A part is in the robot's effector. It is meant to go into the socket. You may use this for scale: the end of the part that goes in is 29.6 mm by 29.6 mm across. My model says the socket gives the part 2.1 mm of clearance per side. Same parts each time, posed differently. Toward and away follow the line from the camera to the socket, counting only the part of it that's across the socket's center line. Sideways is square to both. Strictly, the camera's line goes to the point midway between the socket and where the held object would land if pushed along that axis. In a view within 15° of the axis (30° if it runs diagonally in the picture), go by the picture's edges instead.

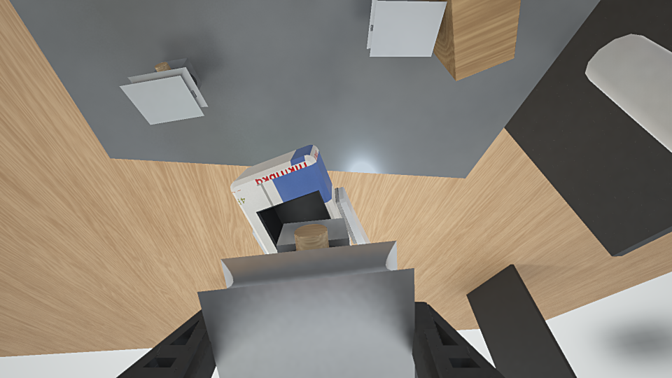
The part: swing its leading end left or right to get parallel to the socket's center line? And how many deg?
right, 2°
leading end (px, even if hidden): [317, 246]
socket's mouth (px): [300, 229]
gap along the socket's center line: 11 mm

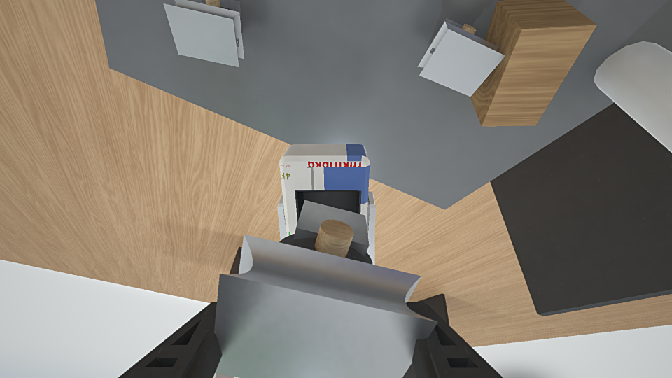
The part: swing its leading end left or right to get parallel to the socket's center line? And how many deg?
left, 1°
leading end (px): [327, 231]
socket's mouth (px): [328, 219]
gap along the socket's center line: 17 mm

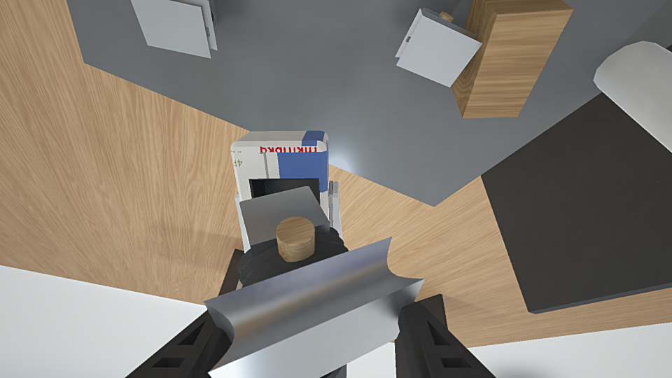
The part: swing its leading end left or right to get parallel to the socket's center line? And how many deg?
right, 29°
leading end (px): [277, 216]
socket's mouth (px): [287, 209]
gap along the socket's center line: 18 mm

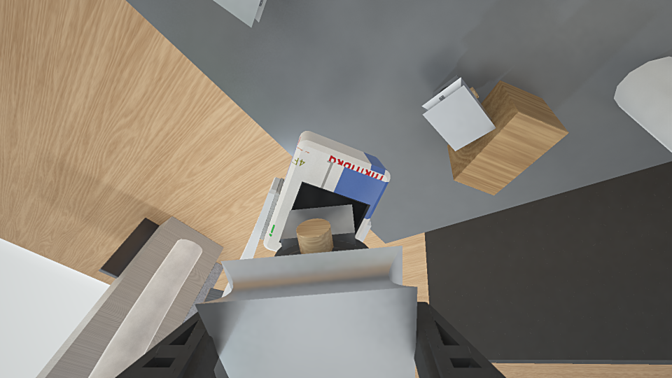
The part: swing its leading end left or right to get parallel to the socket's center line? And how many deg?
left, 5°
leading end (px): [324, 232]
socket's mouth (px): [323, 224]
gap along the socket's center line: 2 mm

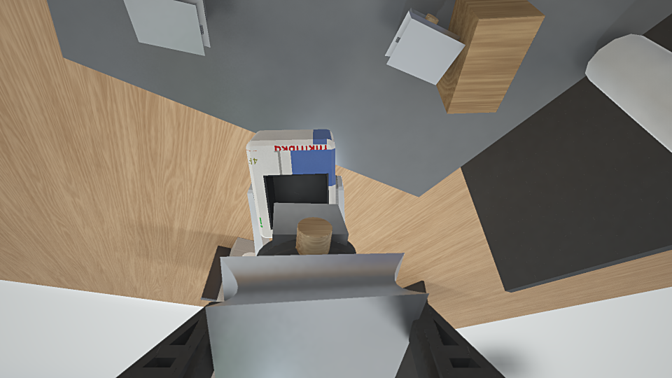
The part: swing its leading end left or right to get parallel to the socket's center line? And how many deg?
right, 7°
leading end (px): [304, 228]
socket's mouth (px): [298, 202]
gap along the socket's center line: 26 mm

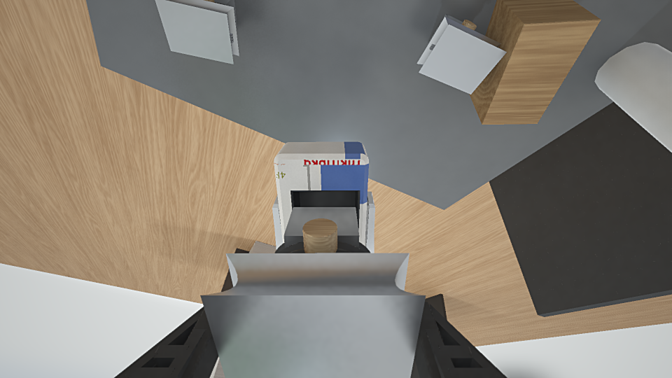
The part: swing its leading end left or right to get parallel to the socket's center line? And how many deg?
0°
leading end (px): [325, 232]
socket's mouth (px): [326, 220]
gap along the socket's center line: 11 mm

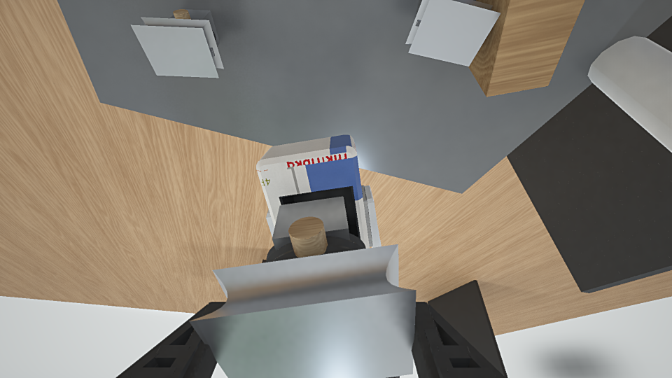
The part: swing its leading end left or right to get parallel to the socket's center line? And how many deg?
right, 4°
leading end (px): [316, 224]
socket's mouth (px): [322, 223]
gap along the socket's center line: 2 mm
